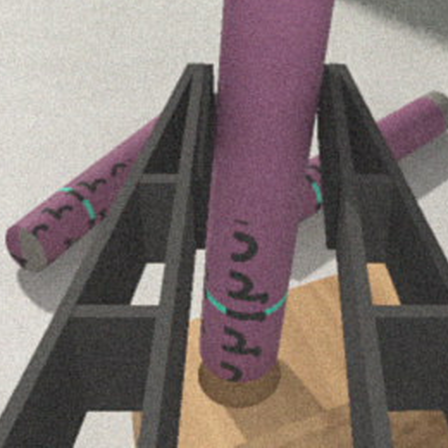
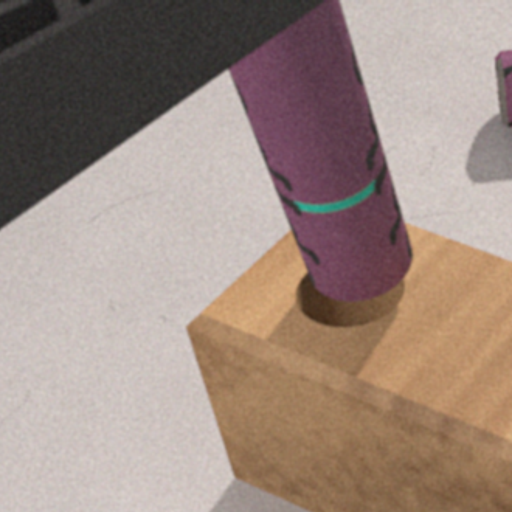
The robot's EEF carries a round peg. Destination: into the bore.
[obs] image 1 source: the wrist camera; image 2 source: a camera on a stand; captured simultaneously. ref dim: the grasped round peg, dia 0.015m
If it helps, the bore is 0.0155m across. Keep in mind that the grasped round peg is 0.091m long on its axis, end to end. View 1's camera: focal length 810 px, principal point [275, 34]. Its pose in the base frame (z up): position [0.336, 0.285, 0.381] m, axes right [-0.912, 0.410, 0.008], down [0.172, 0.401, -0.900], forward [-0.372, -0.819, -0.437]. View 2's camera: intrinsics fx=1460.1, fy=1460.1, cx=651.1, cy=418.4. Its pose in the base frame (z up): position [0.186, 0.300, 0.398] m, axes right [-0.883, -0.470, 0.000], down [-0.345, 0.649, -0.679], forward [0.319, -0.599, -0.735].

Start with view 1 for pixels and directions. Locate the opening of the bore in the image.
[239, 372]
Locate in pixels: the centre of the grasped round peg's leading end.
[238, 350]
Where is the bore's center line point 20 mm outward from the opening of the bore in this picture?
[238, 291]
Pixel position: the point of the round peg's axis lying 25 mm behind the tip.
[248, 260]
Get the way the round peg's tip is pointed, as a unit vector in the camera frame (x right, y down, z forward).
[-0.10, 0.83, 0.55]
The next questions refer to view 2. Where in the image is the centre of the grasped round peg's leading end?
[362, 265]
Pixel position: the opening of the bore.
[350, 289]
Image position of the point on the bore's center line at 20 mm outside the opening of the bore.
[327, 177]
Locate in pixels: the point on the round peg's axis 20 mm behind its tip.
[328, 166]
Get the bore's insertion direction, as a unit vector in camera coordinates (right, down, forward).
[0.00, 0.68, 0.73]
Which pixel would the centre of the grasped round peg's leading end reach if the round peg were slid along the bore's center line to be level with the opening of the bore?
[365, 281]
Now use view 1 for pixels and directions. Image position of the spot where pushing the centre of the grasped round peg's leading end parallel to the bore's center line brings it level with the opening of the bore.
[238, 361]
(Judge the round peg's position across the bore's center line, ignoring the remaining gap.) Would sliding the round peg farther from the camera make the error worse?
Yes
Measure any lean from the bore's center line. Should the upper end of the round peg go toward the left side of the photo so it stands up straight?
Yes
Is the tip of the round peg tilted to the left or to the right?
The tip is tilted to the left.
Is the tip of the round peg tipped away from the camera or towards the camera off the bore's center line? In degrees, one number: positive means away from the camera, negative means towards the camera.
8
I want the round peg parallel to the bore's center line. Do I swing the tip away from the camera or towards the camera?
towards
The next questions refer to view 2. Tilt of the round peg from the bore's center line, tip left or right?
right
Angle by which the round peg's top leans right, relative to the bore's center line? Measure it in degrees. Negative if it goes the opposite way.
-5
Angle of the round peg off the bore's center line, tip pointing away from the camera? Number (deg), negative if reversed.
8
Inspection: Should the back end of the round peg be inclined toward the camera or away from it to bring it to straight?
The back end should be inclined 8° away from the camera.
